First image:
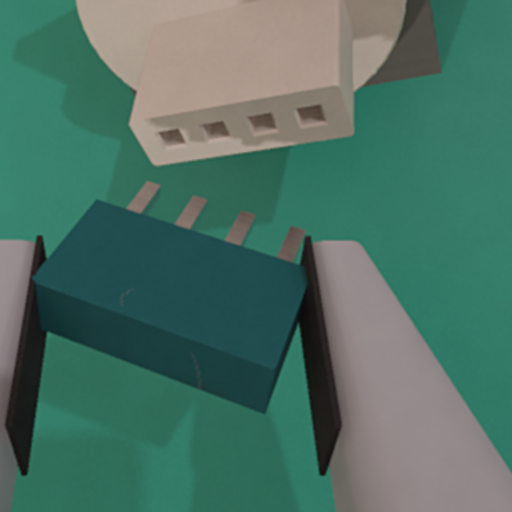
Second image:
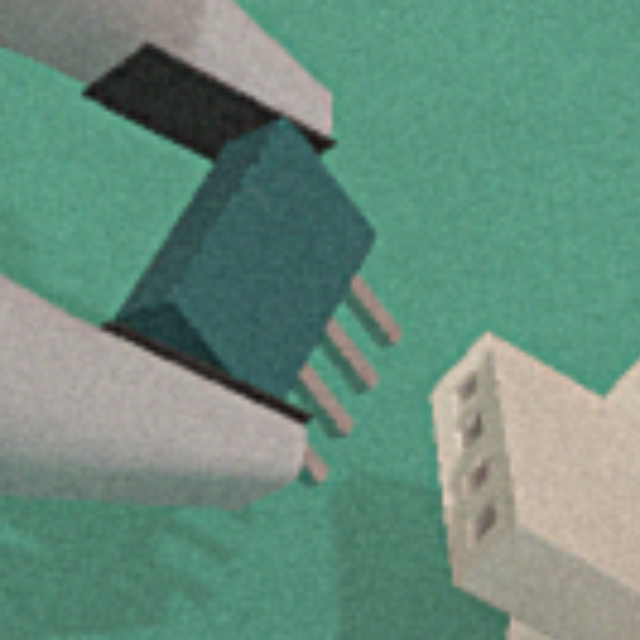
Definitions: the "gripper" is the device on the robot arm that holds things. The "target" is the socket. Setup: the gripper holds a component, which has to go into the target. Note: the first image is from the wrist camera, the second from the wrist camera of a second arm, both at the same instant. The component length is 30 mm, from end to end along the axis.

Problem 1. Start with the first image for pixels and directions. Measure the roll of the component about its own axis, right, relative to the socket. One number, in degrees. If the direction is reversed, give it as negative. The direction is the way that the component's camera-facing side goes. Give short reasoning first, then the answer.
Across its leading end, its midline runs from (146, 186) to (304, 236)
Matched to the socket, that would run from (150, 212) to (304, 208)
So it's rolled about 22° right
So: +22

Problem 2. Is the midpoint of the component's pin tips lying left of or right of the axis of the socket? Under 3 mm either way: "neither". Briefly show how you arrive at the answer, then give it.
Leading end at (223, 210), socket at (238, 128)
Gap along the axis ≈ 13.7 mm
Pushed straight in, it lands at (231, 146)
Its miss has a component of 5.4 px left
Scale that way ≈ 6.01 px/mm
Offset = 5.4 / 6.01 = 0.9 mm
So: neither

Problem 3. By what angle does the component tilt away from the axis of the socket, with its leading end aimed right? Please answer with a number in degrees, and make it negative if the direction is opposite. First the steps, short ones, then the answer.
Leading end at (223, 210)
30 mm back along its center line: (146, 343)
If it were straight, that would be at (201, 391)
The difference has a component of 58.1 px left
At about 7.71 px/mm, that's 58.1 / 7.71 = 7.5 mm
Its rear end leans asin(7.5 / 30) = 14° that way, so its leading end points right
So: +14

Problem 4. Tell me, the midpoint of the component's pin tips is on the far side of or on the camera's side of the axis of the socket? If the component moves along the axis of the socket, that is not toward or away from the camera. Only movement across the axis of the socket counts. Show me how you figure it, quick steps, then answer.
The first image: leading end at (223, 210), socket at (238, 128)
The second image: leading end at (355, 408), socket at (472, 453)
Let g be the gap along the axis, d the offset away from the first image's camera, and s the offset to the right in the first image
s ≈ -0.9 mm
In the first image it looks 13.1 mm out along the axis: 0.73 g + 0.68 d = 13.1
In the second image it looks 2.0 mm across the axis (down is positive): 0.59 d + 0.8 s = 2.0
Solving: g = 13.7 mm, d = 4.6 mm
So: far side

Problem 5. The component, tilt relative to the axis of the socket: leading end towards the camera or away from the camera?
away

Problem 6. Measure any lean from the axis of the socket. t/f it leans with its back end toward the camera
true
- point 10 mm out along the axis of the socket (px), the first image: (233, 175)
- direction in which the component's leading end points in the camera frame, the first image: [0.37, -0.51, 0.77]
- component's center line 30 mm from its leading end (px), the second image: (204, 216)
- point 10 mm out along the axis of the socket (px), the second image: (402, 415)
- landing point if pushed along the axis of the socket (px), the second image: (450, 461)

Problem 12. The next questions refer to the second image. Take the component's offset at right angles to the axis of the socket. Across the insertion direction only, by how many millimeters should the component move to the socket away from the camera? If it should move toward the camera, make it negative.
-4.2 mm

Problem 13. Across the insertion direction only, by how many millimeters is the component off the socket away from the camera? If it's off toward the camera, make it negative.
+4.2 mm
